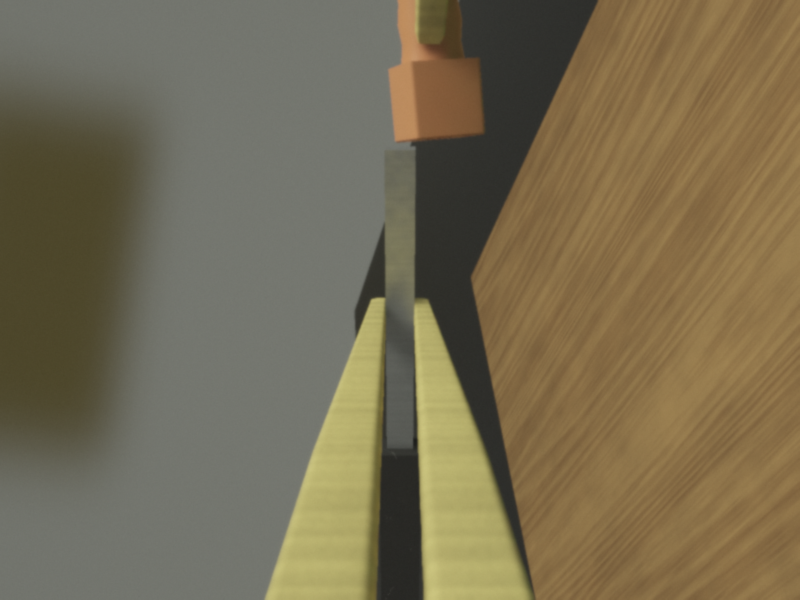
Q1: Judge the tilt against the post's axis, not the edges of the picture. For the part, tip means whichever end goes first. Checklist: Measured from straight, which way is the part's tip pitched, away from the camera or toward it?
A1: The tip is pitched 14° toward the camera.
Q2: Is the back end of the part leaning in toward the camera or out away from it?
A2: away
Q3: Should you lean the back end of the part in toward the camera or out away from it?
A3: toward
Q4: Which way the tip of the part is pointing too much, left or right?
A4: It points too much to the right.
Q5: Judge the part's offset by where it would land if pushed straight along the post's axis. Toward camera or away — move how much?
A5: 7 mm away from the camera.
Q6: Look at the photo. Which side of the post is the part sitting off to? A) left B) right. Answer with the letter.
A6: B
